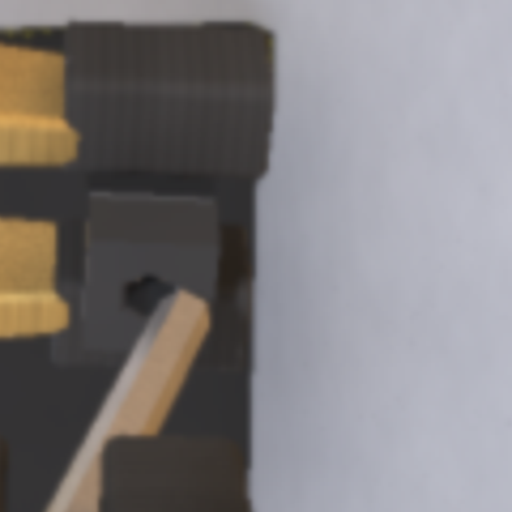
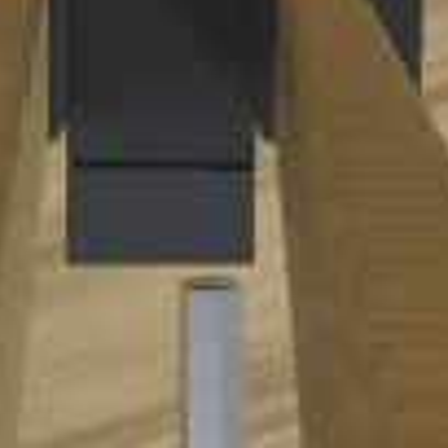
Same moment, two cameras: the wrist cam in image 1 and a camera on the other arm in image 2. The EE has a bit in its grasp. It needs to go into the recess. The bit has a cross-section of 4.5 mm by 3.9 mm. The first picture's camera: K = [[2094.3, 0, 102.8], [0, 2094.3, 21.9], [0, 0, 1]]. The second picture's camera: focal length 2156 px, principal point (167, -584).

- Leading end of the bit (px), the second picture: (210, 280)
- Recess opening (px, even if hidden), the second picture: (161, 221)
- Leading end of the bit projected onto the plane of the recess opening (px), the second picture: (211, 200)
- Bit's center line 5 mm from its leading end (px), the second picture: (211, 359)

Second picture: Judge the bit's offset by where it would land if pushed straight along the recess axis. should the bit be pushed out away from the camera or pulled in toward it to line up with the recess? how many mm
pulled in toward the camera, 3 mm
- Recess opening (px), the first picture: (149, 299)
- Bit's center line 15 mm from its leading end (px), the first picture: (129, 421)

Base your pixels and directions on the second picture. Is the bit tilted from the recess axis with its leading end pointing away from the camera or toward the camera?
Away

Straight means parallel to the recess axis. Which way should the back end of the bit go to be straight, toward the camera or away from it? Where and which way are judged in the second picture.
Away from the camera, by 19°.
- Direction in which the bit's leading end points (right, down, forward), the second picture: [-0.01, -0.98, 0.19]
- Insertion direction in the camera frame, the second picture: [0.01, -0.99, -0.14]
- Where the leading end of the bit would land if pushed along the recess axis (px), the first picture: (184, 269)
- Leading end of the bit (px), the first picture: (186, 310)

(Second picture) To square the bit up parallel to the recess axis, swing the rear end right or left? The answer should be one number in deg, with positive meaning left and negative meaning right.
1

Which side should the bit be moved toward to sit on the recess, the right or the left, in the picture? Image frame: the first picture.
left
